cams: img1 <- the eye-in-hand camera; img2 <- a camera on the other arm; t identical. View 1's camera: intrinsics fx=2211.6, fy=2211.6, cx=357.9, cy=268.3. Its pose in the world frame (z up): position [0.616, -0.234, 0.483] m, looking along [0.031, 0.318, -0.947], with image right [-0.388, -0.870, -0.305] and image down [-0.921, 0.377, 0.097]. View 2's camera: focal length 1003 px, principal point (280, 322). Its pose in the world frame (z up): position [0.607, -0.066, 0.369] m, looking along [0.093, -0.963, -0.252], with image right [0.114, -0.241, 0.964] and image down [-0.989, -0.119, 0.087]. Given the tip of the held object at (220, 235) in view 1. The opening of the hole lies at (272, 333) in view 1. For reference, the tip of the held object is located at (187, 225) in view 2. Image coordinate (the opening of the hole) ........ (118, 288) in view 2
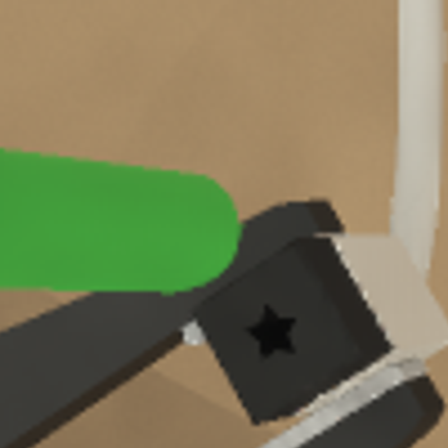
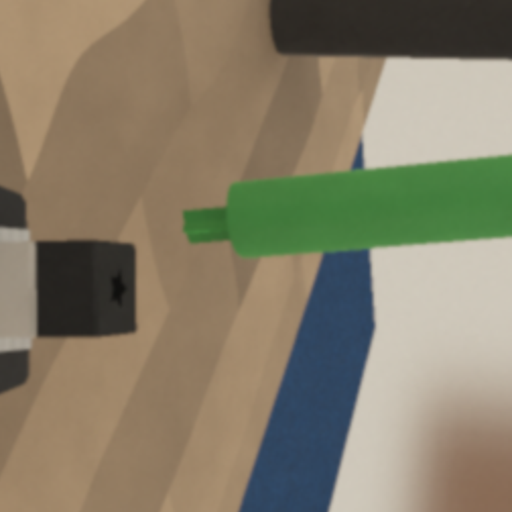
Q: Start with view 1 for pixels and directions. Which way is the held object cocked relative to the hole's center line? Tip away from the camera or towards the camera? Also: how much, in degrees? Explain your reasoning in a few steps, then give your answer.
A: If it were straight, the held object would be seen about 25° from end-on
It's seen about 27° from end-on
Its back end leans 27 - 25 = 2° away from the camera, so its tip points towards the camera
Answer: Towards, 2 degrees

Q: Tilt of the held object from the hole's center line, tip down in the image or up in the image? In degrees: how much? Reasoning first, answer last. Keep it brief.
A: Tip at (220, 235)
20 mm back along its center line: (86, 225)
If it were straight, that would be at (95, 240)
The difference has a component of 15.5 px up in the image
At about 14.97 px/mm, that's 15.5 / 14.97 = 1.0 mm
Its back end leans asin(1.0 / 20) = 3° that way, so its tip points down in the image
Answer: Down, 3 degrees
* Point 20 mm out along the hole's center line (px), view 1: (158, 349)
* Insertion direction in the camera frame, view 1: [0.36, -0.03, 0.93]
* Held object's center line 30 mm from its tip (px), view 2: (450, 201)
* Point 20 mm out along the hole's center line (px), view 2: (287, 287)
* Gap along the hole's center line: 7.3 mm
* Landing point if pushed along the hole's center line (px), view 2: (128, 226)
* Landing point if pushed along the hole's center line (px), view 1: (259, 234)

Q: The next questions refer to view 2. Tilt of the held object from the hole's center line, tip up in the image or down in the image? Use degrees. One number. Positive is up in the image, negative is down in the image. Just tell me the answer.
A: -3
